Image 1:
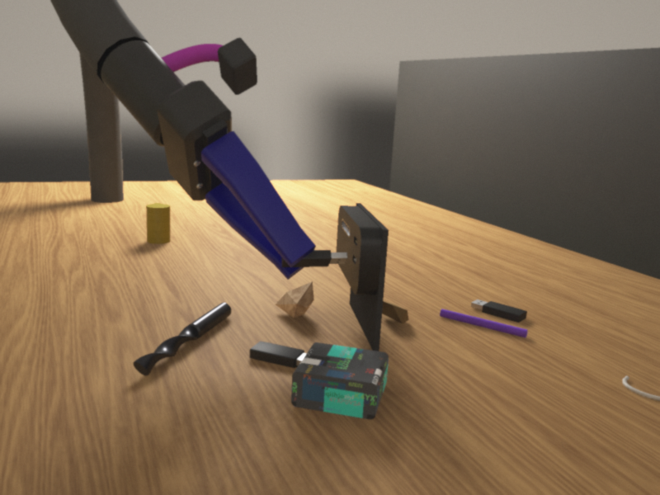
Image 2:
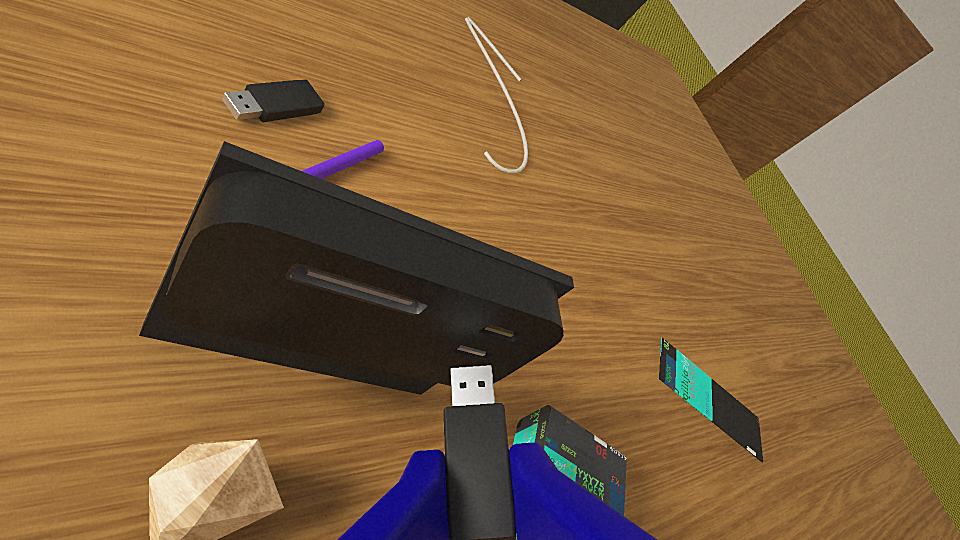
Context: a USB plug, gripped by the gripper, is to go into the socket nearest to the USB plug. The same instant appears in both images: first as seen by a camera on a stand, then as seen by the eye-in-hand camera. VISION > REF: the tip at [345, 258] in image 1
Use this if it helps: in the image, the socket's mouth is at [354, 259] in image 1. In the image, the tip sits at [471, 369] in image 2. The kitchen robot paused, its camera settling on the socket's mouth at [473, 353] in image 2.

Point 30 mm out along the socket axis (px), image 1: [313, 258]
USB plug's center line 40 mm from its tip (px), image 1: [290, 259]
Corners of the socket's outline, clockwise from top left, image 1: [353, 254], [356, 258], [355, 265], [352, 260]
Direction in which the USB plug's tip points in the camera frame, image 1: [0.99, -0.01, 0.16]
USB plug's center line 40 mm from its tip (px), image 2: [481, 515]
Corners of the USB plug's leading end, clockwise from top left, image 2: [450, 367], [491, 364], [491, 370], [451, 373]
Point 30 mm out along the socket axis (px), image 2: [480, 452]
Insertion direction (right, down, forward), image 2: [-0.06, -0.81, 0.58]
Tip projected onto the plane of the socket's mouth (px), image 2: [470, 351]
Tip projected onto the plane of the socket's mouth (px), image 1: [353, 258]
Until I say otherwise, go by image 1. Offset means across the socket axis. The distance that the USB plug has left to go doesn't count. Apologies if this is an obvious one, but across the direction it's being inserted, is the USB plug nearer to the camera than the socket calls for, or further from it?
further
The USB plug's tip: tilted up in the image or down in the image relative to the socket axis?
Up
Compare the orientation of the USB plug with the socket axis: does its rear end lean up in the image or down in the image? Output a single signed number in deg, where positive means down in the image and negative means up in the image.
2
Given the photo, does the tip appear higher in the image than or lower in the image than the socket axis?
Higher
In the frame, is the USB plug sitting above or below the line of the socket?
Above
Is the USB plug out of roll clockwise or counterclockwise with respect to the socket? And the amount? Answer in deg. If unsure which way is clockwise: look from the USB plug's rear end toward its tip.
Counterclockwise, 37°
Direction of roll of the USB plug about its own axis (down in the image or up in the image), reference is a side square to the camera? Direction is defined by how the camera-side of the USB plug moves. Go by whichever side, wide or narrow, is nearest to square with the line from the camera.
Up
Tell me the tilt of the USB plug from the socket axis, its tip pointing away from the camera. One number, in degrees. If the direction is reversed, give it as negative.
1
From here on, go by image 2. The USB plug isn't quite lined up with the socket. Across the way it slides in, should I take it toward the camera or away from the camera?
away
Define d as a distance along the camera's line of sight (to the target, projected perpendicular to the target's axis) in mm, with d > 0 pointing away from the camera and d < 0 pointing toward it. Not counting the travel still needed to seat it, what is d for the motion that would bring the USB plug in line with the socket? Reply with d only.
1.4
